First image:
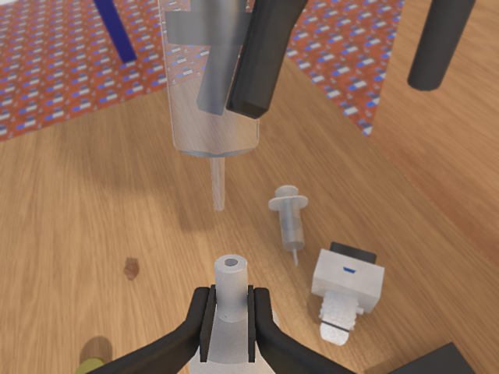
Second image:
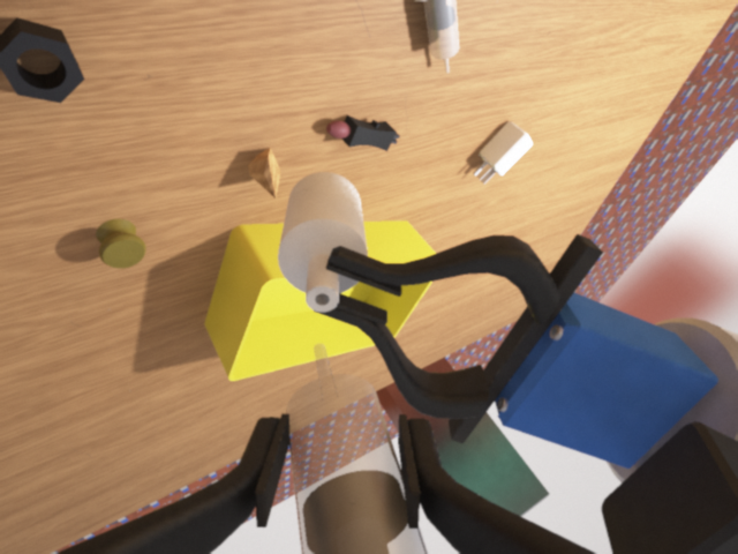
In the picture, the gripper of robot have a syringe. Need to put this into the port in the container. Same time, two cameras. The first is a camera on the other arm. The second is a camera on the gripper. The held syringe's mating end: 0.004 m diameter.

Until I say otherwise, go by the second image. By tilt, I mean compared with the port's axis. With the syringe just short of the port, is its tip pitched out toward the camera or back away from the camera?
Out toward the camera
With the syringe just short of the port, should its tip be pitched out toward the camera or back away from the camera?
Back away from the camera
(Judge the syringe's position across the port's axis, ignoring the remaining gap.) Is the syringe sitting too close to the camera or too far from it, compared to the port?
Too far
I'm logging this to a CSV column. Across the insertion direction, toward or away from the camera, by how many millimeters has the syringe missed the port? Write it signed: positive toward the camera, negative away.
-3
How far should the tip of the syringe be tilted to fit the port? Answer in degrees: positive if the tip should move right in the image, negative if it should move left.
+9.7°
